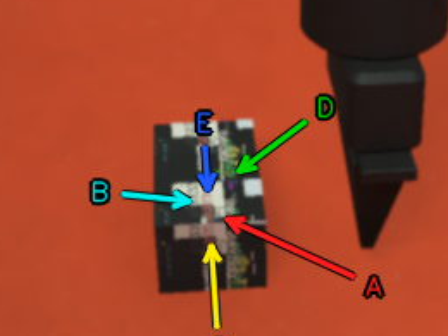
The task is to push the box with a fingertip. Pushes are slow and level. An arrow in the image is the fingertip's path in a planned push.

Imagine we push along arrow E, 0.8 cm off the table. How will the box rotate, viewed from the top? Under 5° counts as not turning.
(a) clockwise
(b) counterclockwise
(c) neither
c
